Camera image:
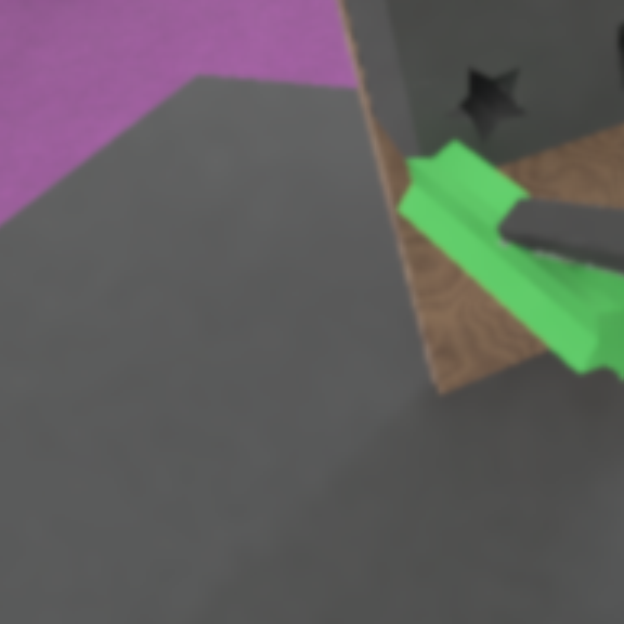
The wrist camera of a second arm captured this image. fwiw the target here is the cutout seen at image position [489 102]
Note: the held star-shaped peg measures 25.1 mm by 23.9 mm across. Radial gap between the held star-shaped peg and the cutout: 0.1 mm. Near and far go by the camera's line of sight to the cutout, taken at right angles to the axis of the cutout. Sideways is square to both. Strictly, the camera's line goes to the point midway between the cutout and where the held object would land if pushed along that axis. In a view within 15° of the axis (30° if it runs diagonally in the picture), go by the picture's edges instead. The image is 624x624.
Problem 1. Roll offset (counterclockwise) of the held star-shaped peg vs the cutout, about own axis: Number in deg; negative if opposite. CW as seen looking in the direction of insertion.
14

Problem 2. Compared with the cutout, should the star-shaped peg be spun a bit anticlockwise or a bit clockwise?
clockwise

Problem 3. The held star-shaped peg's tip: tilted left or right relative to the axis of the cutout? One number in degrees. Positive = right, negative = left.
-9

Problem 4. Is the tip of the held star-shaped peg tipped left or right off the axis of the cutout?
Left

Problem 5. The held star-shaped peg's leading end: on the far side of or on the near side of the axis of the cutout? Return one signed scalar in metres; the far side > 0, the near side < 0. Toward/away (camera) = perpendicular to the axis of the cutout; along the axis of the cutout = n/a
0.0078

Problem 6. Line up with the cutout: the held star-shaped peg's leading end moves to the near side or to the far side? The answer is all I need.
Near side

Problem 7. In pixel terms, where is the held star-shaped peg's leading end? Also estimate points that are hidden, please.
[435, 182]

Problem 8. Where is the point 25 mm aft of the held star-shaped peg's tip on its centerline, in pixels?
[480, 219]

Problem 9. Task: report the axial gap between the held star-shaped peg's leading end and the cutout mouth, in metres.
0.0022

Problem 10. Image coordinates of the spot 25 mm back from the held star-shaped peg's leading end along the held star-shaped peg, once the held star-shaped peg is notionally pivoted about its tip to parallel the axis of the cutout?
[467, 224]

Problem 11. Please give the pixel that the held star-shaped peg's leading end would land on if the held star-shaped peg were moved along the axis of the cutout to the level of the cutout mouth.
[433, 178]
